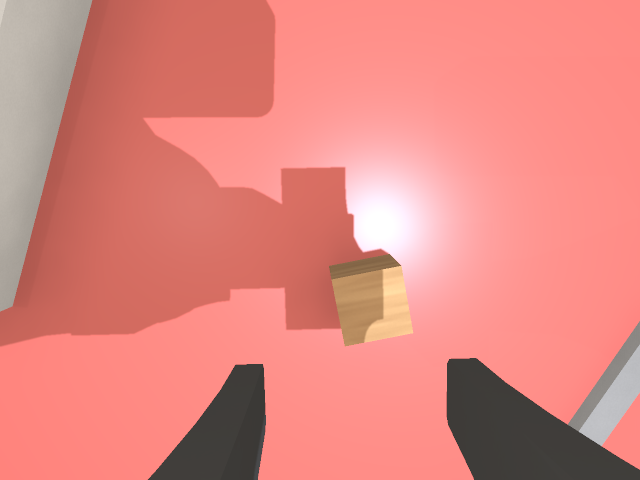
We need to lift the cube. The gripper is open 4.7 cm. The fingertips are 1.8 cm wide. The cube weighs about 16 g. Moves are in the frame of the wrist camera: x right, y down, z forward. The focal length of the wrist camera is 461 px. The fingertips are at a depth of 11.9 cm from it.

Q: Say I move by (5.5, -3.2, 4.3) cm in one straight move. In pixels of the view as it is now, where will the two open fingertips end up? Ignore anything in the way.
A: (435, 262) and (567, 259)

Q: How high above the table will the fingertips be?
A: 5.9 cm

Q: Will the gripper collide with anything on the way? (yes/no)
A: no
